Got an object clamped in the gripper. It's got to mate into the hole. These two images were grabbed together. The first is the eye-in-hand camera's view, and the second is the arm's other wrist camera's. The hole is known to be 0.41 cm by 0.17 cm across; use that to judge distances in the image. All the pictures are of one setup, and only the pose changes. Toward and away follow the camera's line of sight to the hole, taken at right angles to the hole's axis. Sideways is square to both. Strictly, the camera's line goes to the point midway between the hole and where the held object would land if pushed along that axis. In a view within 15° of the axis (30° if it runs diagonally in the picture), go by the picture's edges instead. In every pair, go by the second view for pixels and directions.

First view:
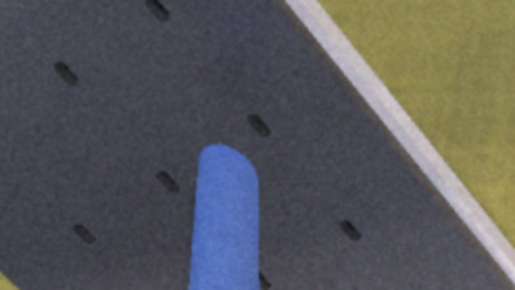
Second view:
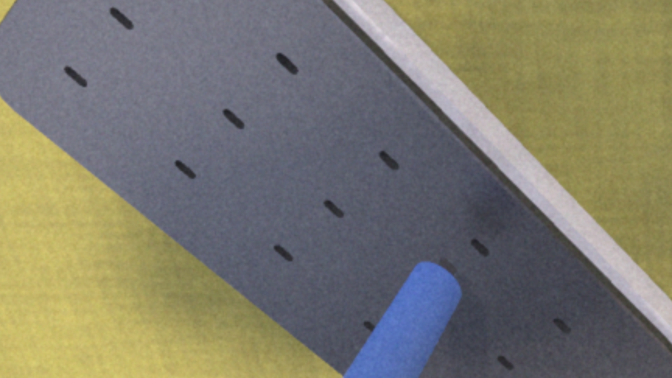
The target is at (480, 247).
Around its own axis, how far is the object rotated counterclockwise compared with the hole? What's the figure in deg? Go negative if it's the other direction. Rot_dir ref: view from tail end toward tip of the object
0

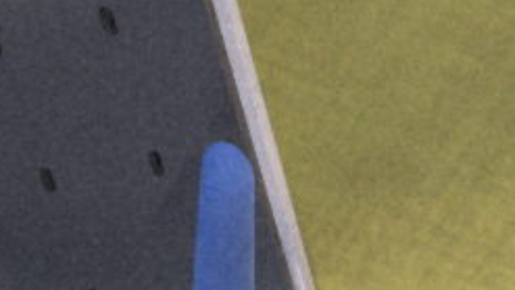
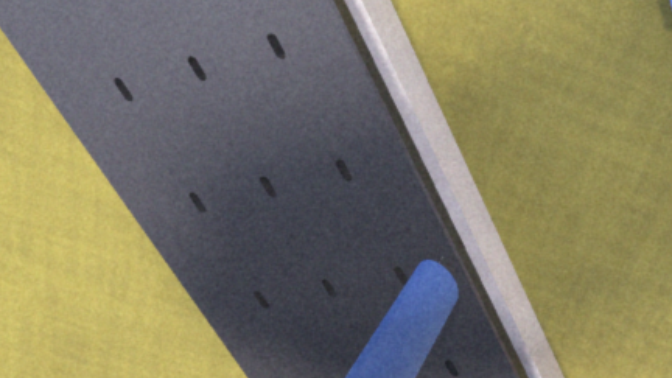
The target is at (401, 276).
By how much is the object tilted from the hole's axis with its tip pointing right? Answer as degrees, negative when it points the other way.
-3
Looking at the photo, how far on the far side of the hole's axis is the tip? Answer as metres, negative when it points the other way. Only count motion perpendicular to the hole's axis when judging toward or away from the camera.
-0.0086
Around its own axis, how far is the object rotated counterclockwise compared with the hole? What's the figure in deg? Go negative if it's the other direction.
5
